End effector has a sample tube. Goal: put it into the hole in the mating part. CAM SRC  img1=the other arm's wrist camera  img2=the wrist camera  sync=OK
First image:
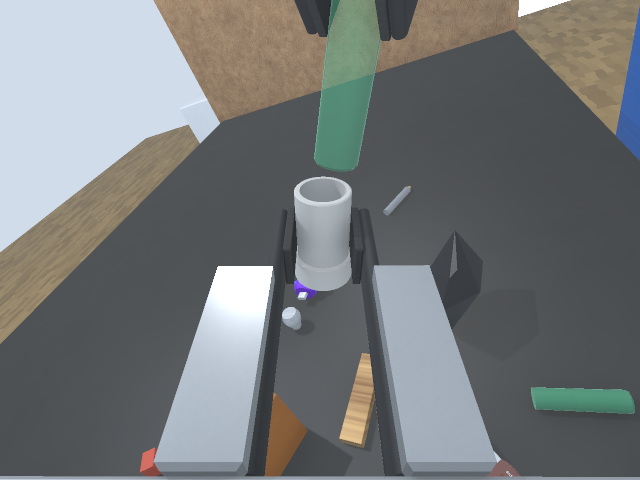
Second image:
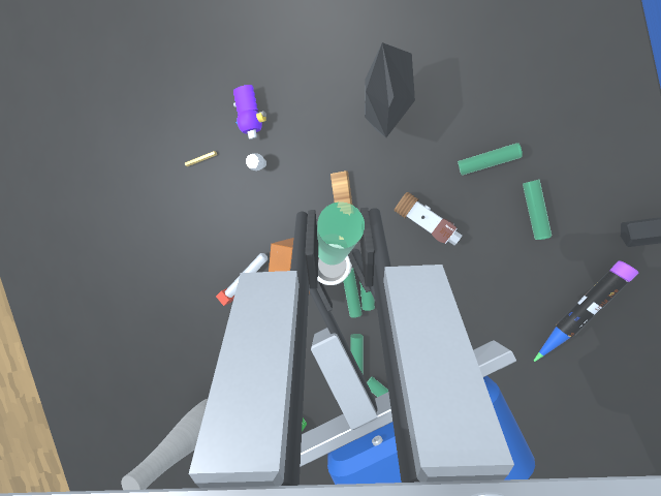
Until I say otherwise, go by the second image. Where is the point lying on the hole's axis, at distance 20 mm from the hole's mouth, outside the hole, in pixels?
[329, 267]

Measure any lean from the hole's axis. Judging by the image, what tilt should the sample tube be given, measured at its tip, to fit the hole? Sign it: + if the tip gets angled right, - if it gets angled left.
4°

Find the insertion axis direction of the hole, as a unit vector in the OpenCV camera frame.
[0.03, 0.01, 1.00]

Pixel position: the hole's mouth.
[330, 265]

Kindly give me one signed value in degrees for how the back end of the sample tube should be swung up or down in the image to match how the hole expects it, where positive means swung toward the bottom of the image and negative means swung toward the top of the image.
+7°

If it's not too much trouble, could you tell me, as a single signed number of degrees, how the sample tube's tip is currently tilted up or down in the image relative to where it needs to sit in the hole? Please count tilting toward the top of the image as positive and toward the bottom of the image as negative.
-7°

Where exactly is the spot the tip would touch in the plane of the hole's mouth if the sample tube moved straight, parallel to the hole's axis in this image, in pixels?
[332, 249]

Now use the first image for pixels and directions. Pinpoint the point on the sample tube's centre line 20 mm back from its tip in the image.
[345, 98]

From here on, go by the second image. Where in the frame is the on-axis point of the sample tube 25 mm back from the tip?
[335, 240]

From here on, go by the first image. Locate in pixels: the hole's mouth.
[322, 189]

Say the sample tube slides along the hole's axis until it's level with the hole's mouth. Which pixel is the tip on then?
[335, 180]

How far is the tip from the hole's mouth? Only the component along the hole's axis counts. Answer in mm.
6.0 mm

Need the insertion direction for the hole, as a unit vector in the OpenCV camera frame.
[0.01, 0.79, 0.62]

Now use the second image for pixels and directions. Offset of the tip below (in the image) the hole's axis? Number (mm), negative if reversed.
-7.4

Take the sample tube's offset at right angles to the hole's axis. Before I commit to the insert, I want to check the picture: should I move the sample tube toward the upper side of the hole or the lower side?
Move it toward the lower side in the picture.

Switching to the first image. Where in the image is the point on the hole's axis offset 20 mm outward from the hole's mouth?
[322, 127]

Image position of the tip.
[335, 163]

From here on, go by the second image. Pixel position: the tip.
[332, 249]

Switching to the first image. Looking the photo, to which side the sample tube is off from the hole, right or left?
Right

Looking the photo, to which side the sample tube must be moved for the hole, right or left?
Left
